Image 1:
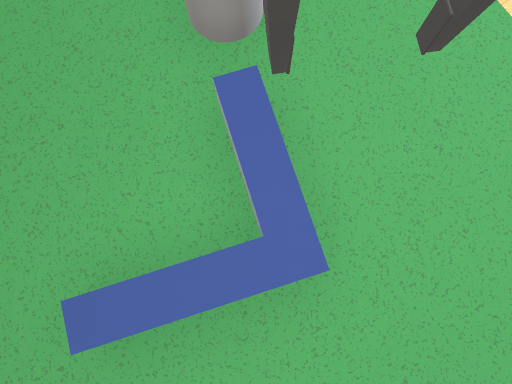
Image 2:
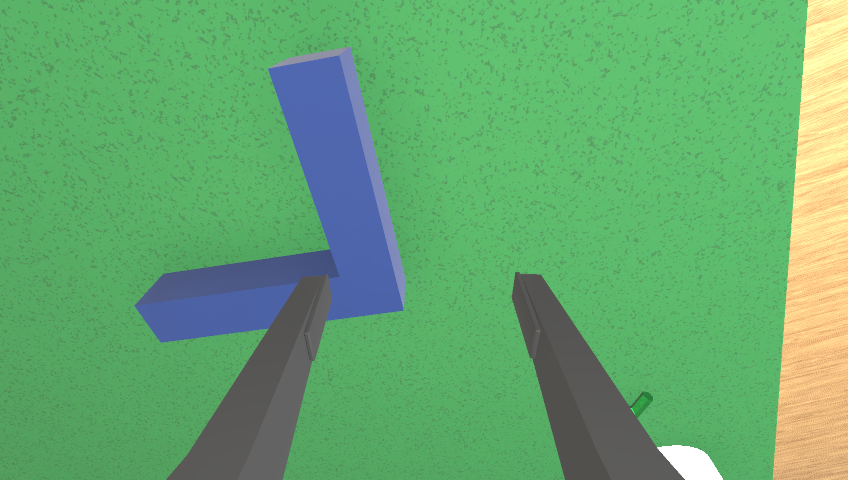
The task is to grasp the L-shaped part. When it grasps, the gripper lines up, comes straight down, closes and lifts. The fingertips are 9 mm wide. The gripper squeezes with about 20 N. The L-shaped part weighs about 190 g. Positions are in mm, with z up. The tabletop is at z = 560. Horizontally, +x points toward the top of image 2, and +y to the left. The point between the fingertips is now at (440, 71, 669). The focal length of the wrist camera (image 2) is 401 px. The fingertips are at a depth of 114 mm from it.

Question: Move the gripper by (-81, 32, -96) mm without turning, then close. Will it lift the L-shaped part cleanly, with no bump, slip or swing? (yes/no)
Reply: no
